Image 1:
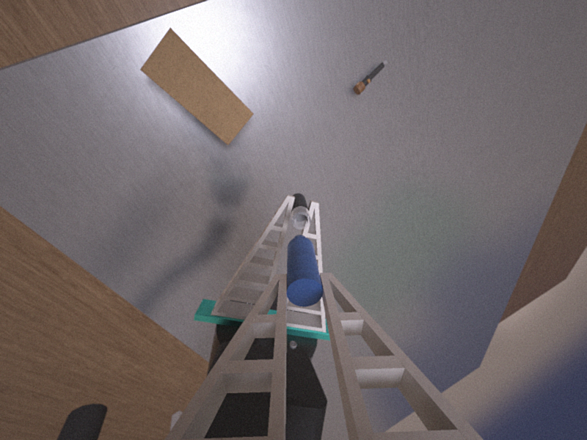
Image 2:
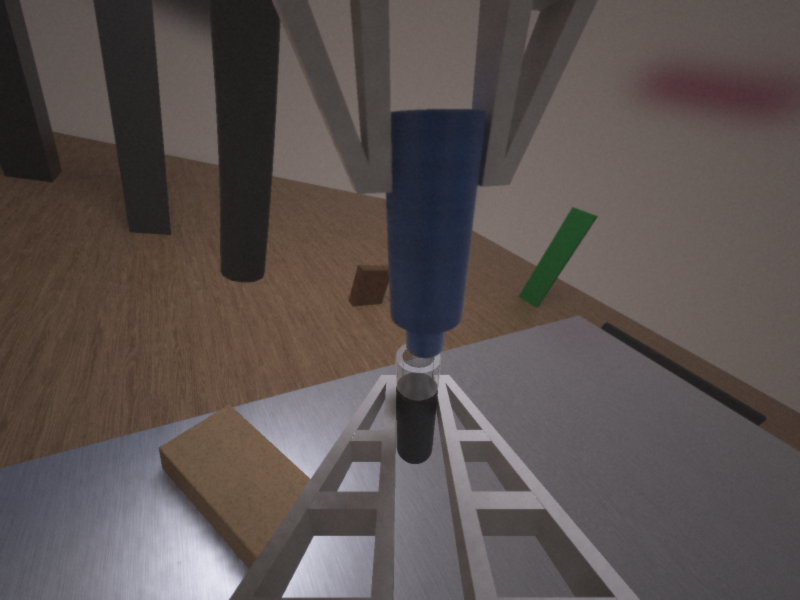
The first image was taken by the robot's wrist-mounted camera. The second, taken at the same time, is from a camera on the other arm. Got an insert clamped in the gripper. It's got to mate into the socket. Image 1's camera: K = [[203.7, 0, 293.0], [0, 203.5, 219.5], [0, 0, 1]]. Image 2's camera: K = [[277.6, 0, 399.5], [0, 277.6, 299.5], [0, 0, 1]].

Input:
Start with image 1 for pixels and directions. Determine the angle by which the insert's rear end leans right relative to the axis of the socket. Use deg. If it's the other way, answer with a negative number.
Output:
-1
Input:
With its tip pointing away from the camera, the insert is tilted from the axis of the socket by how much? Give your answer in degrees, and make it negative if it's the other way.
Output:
0
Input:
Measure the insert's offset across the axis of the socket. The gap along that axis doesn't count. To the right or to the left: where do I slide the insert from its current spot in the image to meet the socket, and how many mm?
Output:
To the right, 2.4 mm
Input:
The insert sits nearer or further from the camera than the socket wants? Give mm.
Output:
Further, 6.9 mm.
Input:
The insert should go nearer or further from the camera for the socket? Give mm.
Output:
Nearer, 6.9 mm.
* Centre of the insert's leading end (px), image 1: (299, 240)
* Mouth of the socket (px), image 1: (301, 220)
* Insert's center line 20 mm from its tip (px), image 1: (301, 263)
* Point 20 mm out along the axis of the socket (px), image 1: (304, 238)
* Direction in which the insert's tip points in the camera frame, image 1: [-0.02, -0.40, 0.92]
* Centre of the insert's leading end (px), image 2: (424, 346)
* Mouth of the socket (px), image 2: (418, 356)
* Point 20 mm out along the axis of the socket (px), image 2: (421, 279)
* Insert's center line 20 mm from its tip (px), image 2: (428, 248)
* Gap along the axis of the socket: 0.0091 m
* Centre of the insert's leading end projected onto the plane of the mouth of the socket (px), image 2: (422, 379)
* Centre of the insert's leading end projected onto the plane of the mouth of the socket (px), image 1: (298, 232)
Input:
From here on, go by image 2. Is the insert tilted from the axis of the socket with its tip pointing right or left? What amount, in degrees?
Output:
1° right
